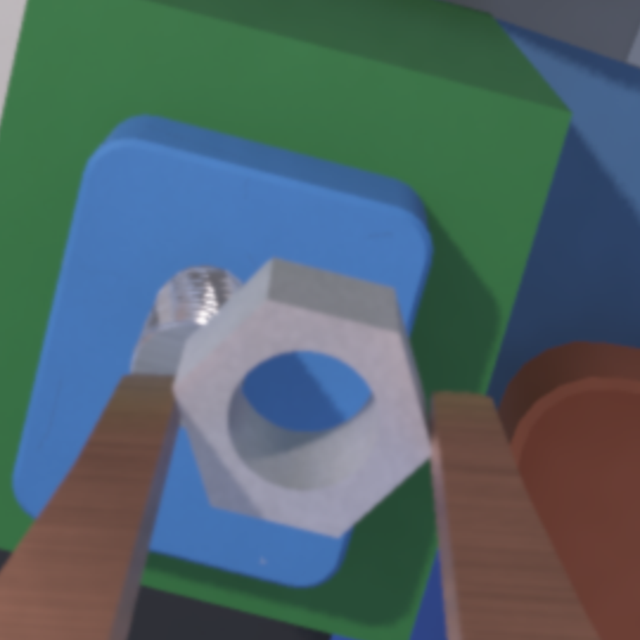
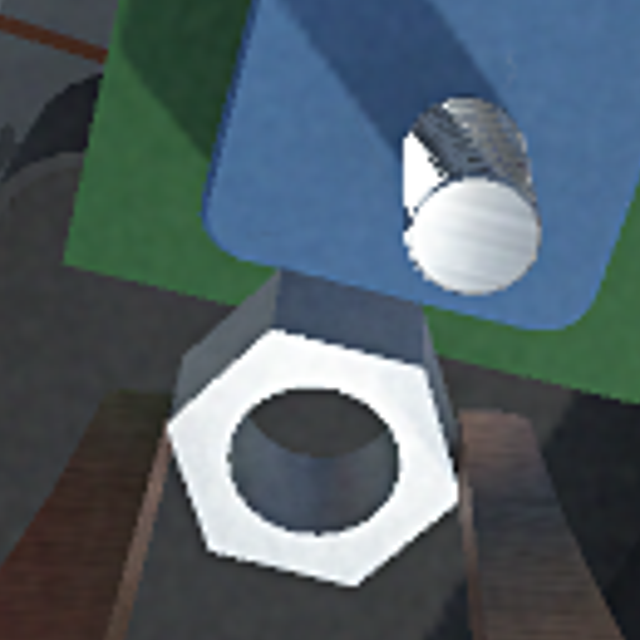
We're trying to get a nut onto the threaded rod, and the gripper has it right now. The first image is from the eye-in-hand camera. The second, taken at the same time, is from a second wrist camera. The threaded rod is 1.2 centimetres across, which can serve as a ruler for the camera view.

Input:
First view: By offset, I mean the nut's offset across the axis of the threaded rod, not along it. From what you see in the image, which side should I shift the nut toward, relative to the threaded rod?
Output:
The left

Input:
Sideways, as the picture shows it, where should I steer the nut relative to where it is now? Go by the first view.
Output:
Further left

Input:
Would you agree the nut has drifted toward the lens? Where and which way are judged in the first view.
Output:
Yes

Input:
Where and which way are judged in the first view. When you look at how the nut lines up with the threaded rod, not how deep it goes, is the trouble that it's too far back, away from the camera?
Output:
No

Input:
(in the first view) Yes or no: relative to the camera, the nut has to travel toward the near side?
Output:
No
